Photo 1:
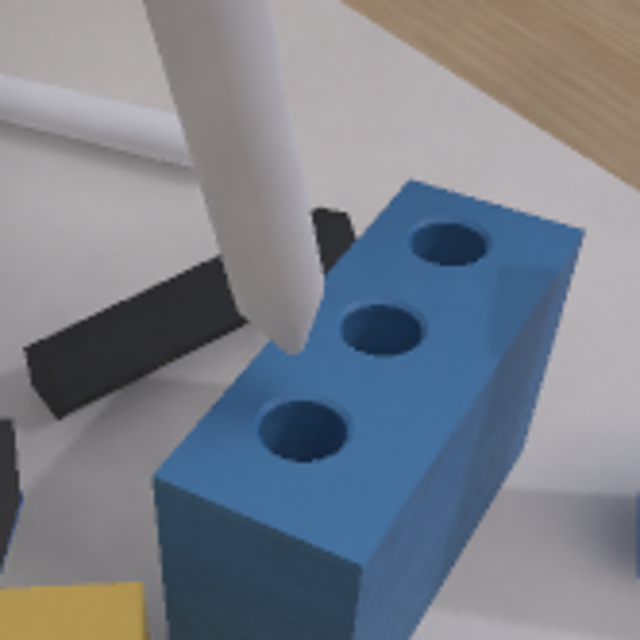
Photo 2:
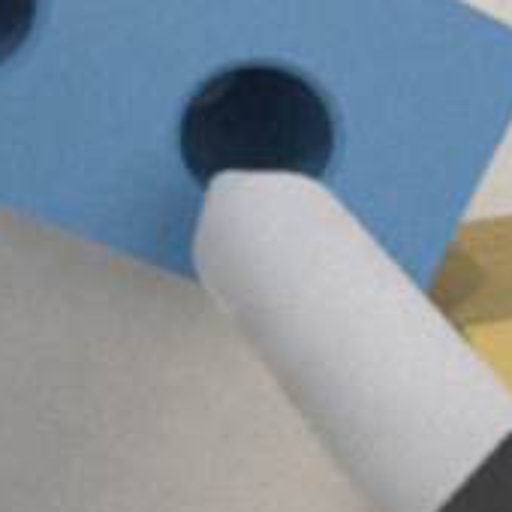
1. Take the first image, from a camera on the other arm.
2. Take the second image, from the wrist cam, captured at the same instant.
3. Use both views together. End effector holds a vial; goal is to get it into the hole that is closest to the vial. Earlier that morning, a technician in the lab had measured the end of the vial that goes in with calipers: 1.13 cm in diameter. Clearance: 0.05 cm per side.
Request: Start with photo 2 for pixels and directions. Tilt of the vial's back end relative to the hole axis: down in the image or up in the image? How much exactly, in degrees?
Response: 12° down
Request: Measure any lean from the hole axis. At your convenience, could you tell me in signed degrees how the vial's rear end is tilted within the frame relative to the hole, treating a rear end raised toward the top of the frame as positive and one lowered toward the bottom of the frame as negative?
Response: -12°
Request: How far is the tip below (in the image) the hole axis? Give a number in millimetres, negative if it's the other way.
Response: +1
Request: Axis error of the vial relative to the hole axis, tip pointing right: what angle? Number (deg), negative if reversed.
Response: -8
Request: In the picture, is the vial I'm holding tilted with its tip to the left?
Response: Yes
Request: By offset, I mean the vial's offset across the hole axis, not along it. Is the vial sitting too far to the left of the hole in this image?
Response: Yes
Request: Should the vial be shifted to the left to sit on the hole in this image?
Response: No
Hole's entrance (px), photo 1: x=303, y=426
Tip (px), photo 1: x=293, y=346
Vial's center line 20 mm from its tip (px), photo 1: x=264, y=230
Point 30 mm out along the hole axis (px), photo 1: x=313, y=234
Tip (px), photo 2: x=227, y=188
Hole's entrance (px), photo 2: x=259, y=140
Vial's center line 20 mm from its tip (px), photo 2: x=319, y=301
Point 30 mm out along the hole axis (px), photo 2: x=334, y=222
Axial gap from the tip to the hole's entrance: 10 mm
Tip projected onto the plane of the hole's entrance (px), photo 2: x=207, y=161
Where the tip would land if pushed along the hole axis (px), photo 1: x=291, y=405
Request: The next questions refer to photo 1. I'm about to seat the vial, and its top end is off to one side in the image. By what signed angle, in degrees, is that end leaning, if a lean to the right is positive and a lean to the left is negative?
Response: -11°
